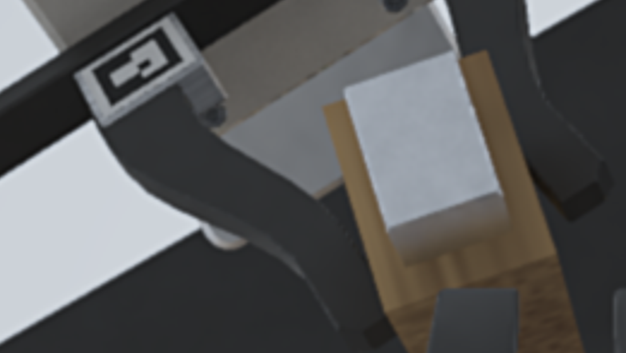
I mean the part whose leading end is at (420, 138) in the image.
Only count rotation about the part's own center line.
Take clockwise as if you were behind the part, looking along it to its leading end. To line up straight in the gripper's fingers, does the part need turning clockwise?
yes

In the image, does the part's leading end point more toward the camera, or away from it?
toward
